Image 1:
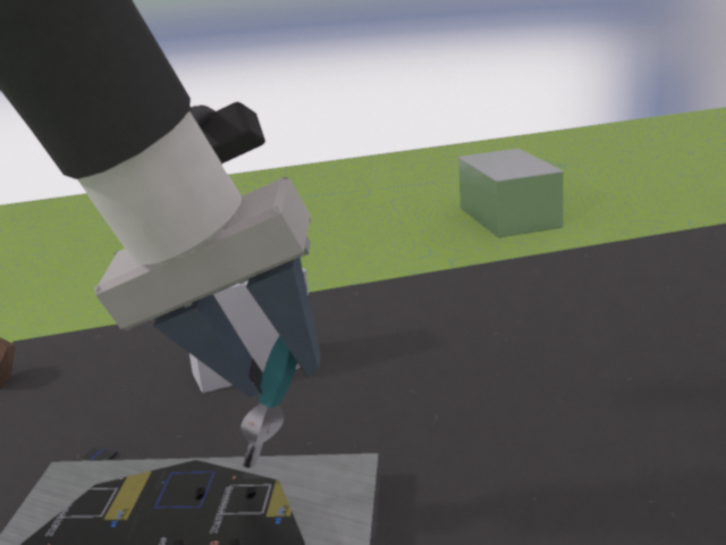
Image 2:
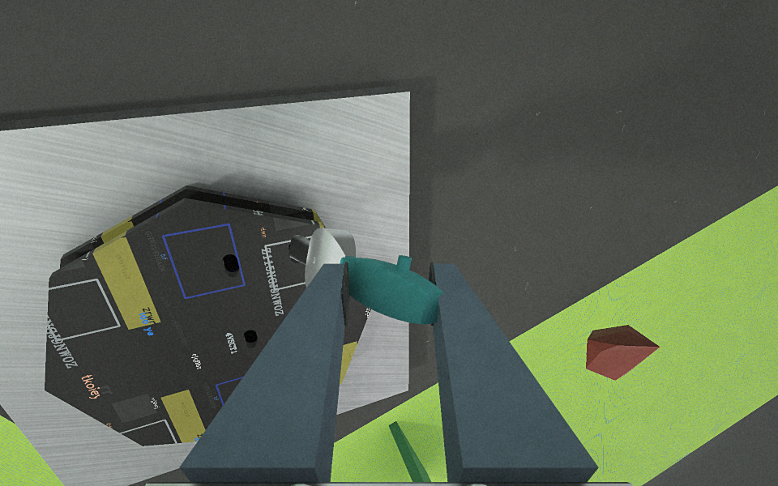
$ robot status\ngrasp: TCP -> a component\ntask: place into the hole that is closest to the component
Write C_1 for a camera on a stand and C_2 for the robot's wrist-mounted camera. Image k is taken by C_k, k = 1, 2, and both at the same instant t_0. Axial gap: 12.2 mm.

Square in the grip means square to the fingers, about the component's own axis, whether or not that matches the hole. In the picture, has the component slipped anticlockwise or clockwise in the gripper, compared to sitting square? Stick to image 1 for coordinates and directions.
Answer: clockwise

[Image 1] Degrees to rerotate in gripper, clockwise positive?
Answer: -15°
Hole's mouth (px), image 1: [250, 492]

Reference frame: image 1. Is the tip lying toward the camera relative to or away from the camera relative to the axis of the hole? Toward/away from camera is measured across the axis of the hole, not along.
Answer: Away

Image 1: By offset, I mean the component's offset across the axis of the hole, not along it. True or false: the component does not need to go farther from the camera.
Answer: True
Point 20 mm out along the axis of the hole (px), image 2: [303, 273]
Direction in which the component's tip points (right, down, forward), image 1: [-0.31, 0.93, 0.21]
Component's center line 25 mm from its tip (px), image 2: [324, 259]
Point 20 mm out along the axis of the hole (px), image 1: [246, 463]
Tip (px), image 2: [294, 246]
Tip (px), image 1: [249, 464]
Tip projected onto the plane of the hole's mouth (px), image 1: [252, 481]
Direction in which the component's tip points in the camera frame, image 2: [-0.67, -0.22, 0.71]

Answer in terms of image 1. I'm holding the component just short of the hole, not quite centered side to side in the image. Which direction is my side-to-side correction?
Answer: Leftward.

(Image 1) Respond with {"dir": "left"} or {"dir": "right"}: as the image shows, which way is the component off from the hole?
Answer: {"dir": "right"}

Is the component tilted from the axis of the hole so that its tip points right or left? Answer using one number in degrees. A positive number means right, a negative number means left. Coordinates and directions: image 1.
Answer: -24

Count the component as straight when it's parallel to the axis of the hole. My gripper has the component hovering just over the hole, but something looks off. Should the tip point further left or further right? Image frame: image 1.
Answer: Further right.

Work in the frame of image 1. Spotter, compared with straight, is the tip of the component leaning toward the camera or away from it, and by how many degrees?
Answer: Toward the camera, 3°
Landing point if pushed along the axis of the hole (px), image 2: [290, 234]

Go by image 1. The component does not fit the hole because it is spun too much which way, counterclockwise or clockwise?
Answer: clockwise

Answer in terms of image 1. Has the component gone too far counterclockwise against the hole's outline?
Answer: No
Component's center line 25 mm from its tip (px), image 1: [261, 427]
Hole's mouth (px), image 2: [296, 252]

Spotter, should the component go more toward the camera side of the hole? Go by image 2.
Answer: No

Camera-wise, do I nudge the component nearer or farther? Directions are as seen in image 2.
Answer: farther
